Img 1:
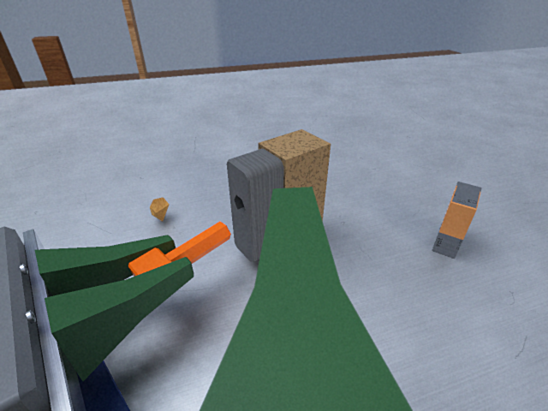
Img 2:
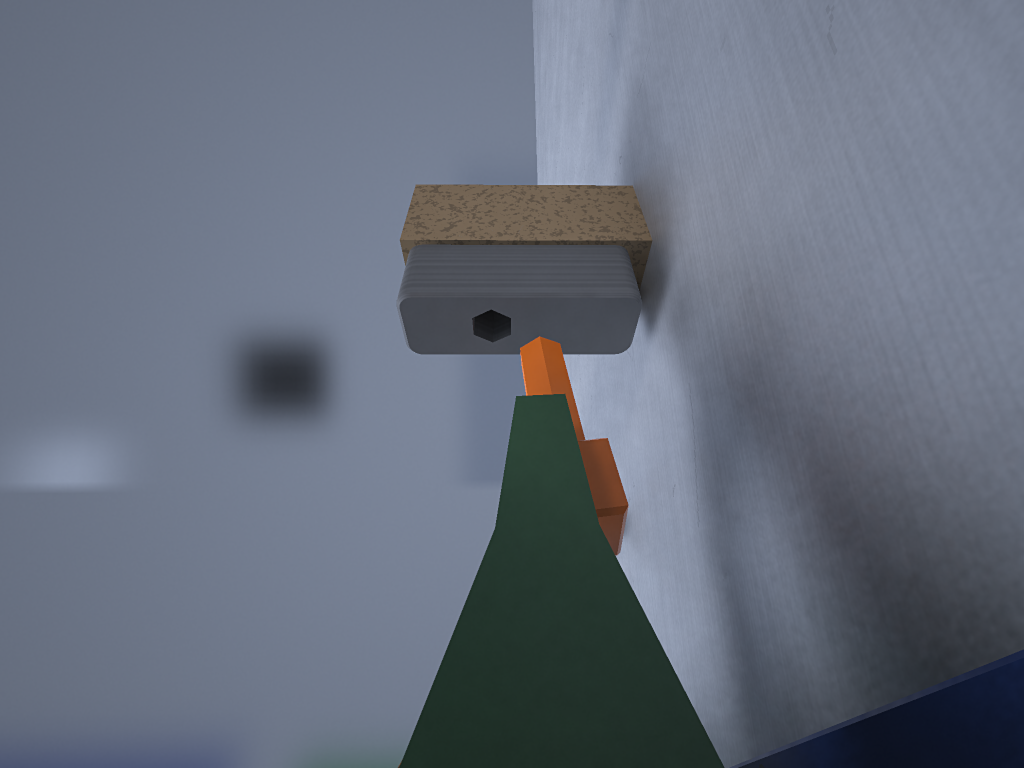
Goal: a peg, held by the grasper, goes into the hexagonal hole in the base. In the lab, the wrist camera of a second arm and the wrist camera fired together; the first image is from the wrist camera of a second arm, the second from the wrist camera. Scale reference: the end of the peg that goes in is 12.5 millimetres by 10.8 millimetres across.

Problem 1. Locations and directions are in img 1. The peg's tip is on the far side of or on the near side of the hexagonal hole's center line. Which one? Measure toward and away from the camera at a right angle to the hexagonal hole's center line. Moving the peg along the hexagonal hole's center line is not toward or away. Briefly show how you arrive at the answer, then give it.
Img 1: leading end at [225, 229], hexagonal hole at [239, 204]
Img 2: leading end at [540, 353], hexagonal hole at [492, 326]
Let g be the gap along the axis, d the offset away from img 1's camera, and s the offset downward in img 1
s ≈ 10.4 mm
In img 1 it looks 13.7 mm out along the axis: 0.92 g + 0.4 d - 0.01 s = 13.7
In img 2 it looks 13.5 mm across the axis (right is positive): 0.71 d + 0.71 s = 13.5
Solving: g = 11.3 mm, d = 8.6 mm
=> far side
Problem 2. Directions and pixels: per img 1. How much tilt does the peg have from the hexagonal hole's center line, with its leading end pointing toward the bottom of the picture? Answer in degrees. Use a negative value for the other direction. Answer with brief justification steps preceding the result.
Leading end at [225, 229]
20 mm back along its center line: [197, 247]
If it were straight, that would be at [194, 243]
The difference has a component of 4.9 px toward the bottom of the picture
At about 1.74 px/mm, that's 4.9 / 1.74 = 2.8 mm
Its rear end leans asin(2.8 / 20) = 8° that way, so its leading end points toward the top of the picture
=> -8
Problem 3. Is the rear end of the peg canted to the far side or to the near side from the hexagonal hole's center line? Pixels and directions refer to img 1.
near side
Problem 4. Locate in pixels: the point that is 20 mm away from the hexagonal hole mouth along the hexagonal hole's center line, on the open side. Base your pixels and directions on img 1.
[209, 217]
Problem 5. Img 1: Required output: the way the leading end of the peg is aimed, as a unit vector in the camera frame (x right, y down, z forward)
[0.72, -0.48, 0.51]
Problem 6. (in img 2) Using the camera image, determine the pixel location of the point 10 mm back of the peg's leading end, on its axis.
[545, 378]
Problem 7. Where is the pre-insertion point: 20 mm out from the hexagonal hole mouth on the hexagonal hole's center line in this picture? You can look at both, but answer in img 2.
[489, 378]
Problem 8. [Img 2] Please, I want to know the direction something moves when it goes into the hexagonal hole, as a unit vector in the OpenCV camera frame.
[-0.01, -0.77, 0.64]
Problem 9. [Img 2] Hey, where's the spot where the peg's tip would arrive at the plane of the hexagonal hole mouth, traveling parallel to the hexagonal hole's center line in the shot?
[538, 325]
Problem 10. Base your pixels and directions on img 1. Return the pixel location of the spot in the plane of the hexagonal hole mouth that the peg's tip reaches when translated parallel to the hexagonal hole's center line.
[241, 222]
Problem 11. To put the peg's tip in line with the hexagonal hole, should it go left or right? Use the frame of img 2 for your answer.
left
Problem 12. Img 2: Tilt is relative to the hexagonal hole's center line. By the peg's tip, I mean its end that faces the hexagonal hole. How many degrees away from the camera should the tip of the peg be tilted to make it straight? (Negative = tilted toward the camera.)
-7°
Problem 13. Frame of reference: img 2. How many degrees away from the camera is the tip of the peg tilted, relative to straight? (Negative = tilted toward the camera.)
7°
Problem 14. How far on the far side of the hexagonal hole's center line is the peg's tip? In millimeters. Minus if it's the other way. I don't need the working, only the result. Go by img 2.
-0.3
